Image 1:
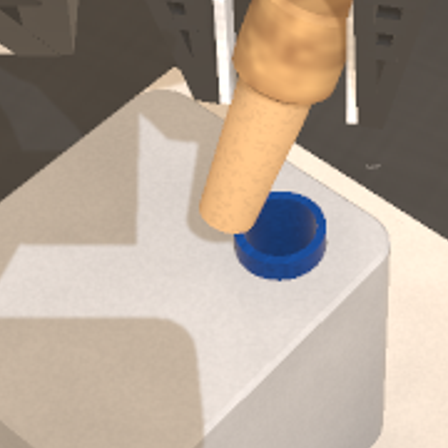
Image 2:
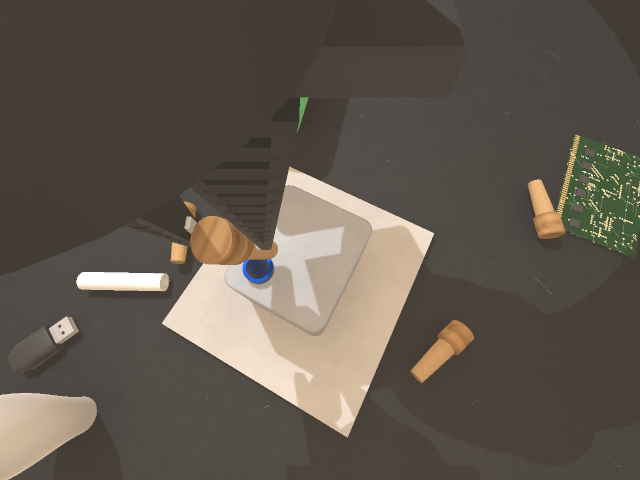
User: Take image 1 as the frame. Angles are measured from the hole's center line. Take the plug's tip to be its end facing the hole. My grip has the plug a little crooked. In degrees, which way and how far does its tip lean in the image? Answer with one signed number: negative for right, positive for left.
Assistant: 19°
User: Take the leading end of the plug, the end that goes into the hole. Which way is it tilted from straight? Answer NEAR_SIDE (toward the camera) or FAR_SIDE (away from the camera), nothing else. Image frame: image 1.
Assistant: NEAR_SIDE
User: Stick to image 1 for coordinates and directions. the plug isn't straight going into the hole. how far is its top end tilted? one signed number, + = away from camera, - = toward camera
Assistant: +9°
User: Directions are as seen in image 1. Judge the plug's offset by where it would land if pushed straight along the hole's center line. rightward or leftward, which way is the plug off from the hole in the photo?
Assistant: leftward
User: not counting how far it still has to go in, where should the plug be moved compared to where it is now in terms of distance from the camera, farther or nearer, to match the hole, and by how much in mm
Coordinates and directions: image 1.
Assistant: farther, 3.9 mm
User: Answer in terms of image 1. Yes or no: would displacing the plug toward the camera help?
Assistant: No
